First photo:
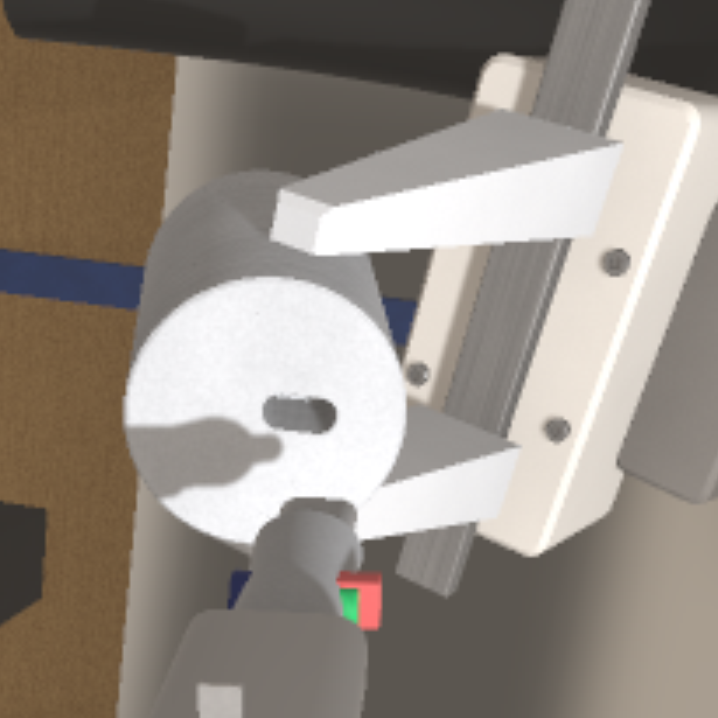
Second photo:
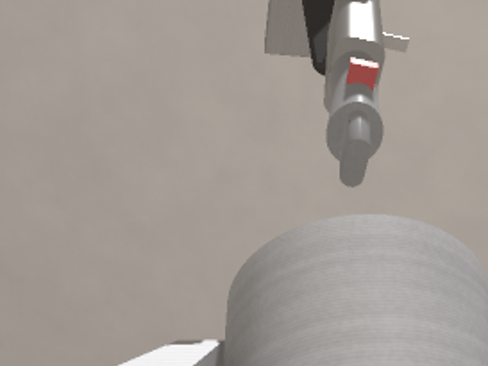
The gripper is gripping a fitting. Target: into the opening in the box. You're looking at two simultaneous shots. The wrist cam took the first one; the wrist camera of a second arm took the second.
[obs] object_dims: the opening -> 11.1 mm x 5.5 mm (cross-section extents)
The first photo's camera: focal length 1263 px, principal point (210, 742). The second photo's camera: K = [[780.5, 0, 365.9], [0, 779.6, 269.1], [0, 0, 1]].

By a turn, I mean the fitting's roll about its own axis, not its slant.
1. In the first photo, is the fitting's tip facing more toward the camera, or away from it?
away
